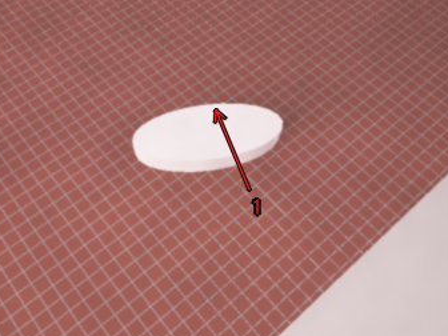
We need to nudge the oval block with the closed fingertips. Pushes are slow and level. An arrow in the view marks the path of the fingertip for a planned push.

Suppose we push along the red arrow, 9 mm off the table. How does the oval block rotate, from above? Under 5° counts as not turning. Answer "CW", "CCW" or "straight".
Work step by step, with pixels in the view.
The push goes from [249, 190] to [215, 110].
In the view, it goes mostly up.
The center of mass is at [208, 137].
The push's line passes right of the center of mass.
Pushing up, right of the center of mass, turns it counterclockwise.
Answer: CCW
